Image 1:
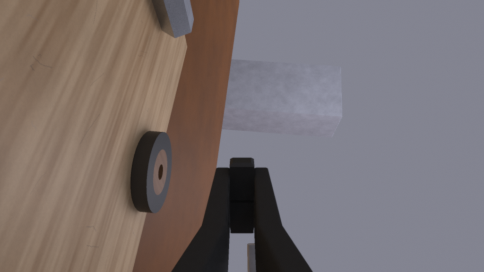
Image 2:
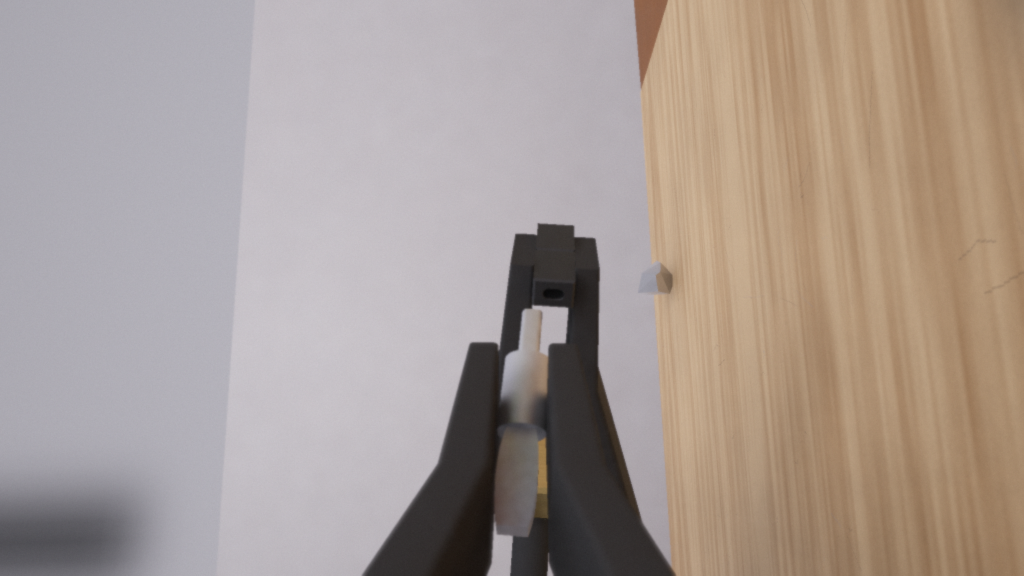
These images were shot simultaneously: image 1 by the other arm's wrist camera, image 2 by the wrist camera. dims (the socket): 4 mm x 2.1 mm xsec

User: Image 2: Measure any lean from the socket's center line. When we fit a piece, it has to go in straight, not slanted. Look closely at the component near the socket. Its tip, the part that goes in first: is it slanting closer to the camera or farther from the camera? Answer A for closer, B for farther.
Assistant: A

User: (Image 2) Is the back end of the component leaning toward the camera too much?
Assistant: No

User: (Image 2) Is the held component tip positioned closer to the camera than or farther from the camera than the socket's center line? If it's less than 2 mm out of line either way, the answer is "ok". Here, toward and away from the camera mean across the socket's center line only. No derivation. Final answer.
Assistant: ok

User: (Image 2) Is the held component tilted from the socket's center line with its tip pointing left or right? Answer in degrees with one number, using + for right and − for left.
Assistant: 1
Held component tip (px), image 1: (252, 244)
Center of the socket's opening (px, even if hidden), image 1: (241, 228)
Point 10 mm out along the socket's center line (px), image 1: (241, 252)
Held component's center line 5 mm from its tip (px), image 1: (252, 257)
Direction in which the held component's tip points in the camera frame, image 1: [-0.02, -1.00, -0.08]
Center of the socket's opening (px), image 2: (553, 294)
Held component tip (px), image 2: (532, 312)
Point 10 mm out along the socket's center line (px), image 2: (552, 322)
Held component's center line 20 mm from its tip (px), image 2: (524, 403)
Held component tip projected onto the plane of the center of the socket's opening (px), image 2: (534, 295)
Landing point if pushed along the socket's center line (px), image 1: (252, 229)
